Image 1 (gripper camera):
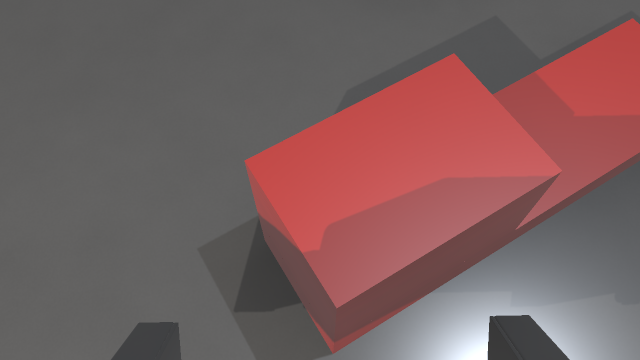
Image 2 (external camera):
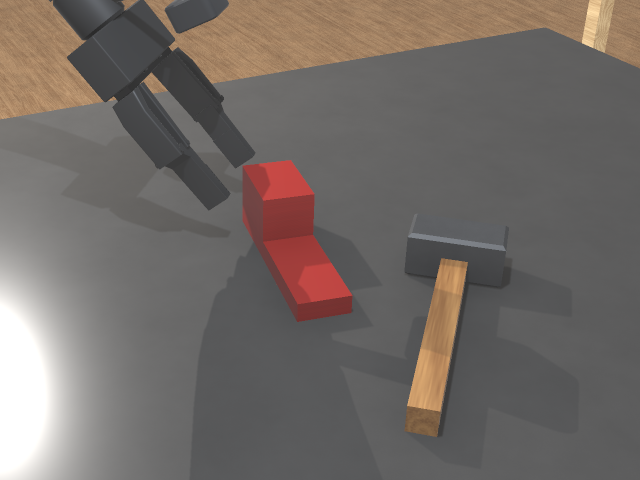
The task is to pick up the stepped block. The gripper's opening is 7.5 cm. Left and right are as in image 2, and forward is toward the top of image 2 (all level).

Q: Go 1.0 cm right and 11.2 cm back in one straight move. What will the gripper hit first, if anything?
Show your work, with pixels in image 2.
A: Path of the gripper's tip: (233, 180) to (234, 244)
Height above the table: 4.0 cm to 4.0 cm
After 3.4 cm, a finger hits the stepped block at (254, 173).
Answer: The stepped block
